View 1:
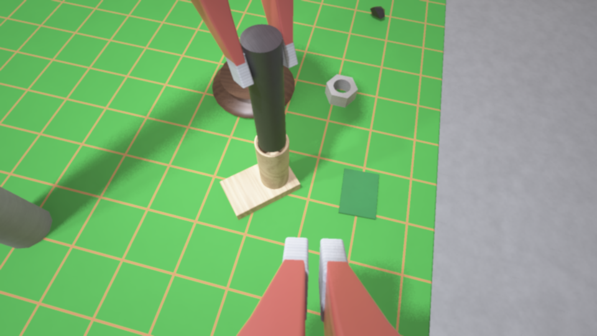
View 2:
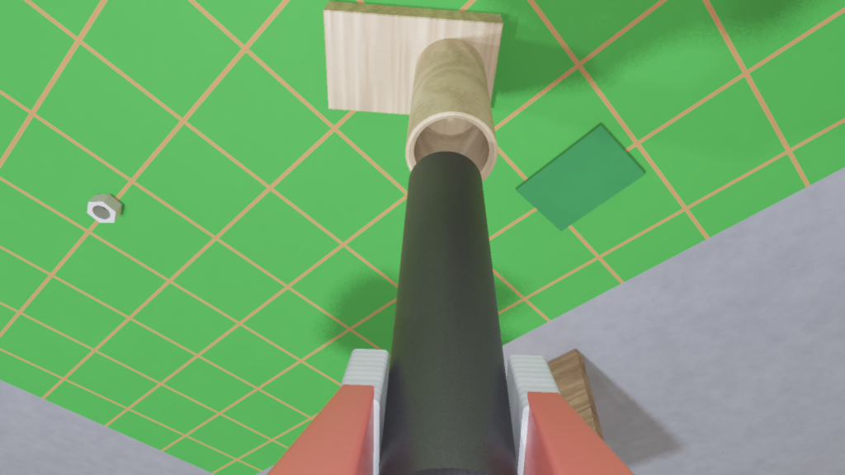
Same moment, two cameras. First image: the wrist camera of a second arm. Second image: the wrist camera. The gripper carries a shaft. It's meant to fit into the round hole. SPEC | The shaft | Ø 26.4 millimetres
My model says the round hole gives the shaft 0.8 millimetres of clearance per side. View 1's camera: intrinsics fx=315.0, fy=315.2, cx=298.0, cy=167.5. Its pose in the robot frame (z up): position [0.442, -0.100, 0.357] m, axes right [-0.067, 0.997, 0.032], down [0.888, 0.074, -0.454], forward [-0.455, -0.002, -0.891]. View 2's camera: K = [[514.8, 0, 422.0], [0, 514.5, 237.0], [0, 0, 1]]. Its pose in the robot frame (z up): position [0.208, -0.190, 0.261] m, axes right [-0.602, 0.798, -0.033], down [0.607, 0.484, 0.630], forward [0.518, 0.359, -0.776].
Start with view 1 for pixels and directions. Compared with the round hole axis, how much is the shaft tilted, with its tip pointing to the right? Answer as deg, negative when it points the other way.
1

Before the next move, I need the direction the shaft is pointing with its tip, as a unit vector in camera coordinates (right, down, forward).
[-0.01, 0.48, 0.87]

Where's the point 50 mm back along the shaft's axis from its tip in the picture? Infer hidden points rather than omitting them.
(268, 105)

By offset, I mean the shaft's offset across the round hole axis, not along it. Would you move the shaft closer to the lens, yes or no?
No

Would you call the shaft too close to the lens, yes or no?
Yes

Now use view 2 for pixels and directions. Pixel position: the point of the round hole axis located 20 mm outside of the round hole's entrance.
(452, 184)

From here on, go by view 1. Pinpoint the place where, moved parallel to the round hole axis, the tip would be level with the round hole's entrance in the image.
(272, 146)

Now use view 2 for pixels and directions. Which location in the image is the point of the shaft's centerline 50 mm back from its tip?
(446, 276)

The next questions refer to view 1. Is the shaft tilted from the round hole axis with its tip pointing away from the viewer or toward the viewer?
toward

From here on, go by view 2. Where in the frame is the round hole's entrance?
(451, 154)

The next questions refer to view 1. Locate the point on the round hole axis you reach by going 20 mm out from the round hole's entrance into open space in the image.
(270, 130)

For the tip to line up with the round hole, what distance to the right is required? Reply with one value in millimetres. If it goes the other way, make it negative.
-0.5

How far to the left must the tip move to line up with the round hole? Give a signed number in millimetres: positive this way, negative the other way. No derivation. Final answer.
0.5

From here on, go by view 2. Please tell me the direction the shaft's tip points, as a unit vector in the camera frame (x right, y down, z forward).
[0.03, -0.60, 0.80]

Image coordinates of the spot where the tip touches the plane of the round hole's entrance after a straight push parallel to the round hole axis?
(445, 167)

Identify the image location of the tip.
(445, 184)

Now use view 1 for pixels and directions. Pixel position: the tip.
(272, 140)

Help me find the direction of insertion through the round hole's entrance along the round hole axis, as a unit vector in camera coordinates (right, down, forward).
[-0.03, 0.45, 0.89]

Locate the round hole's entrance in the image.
(271, 141)

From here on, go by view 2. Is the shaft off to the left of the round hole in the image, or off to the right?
It's off to the left.

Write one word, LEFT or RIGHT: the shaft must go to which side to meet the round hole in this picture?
RIGHT
